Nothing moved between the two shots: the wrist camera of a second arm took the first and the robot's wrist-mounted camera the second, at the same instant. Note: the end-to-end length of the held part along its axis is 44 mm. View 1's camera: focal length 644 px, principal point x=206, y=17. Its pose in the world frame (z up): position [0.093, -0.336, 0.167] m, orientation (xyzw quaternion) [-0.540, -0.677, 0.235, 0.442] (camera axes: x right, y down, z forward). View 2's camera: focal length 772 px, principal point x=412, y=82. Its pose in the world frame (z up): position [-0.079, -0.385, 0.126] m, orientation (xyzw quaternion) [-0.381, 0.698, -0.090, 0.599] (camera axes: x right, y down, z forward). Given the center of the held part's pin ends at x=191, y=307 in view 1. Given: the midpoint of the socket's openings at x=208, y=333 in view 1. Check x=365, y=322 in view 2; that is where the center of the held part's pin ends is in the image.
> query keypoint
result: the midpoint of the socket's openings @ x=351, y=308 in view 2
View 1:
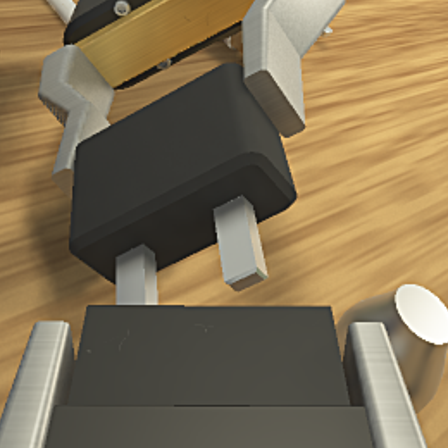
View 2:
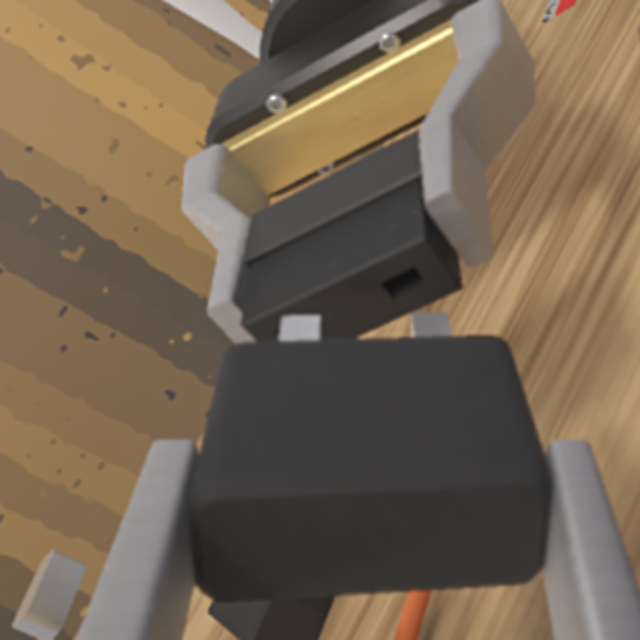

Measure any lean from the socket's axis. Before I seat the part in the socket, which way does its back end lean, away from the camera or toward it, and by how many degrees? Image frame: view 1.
Toward the camera, by 8 degrees.
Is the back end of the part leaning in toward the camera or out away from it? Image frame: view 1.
toward
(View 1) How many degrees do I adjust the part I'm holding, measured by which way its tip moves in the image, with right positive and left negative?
-7°
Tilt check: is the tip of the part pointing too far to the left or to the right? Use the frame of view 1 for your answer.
right
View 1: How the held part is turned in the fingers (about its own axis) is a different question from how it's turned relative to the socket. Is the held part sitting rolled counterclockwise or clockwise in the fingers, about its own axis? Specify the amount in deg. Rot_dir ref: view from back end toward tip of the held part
0°
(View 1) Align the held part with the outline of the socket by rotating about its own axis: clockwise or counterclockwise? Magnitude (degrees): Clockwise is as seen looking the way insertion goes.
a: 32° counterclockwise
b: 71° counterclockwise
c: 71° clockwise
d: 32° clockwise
a
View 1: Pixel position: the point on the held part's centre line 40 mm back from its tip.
x=173, y=137
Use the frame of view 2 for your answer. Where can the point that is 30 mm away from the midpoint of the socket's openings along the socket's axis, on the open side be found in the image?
x=346, y=457
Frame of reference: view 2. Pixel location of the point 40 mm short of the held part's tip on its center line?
x=373, y=514
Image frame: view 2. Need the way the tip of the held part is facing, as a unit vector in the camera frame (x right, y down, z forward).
[-0.08, -0.30, 0.95]
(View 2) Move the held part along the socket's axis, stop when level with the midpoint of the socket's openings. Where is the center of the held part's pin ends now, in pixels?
x=365, y=302
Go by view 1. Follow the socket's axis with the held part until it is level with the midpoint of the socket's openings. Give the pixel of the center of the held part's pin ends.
x=190, y=333
